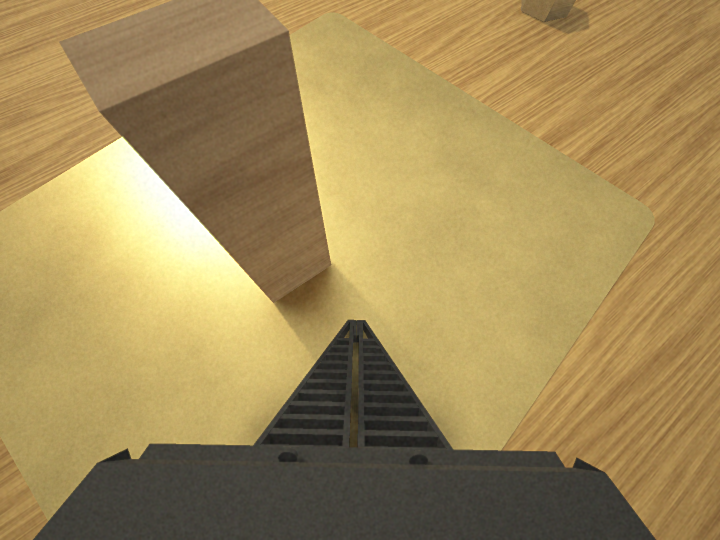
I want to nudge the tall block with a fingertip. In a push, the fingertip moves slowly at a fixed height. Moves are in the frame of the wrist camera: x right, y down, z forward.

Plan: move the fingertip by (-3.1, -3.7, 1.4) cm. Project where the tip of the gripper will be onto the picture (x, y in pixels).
(301, 253)

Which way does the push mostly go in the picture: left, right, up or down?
up

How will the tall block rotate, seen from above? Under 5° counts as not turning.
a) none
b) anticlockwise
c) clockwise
b
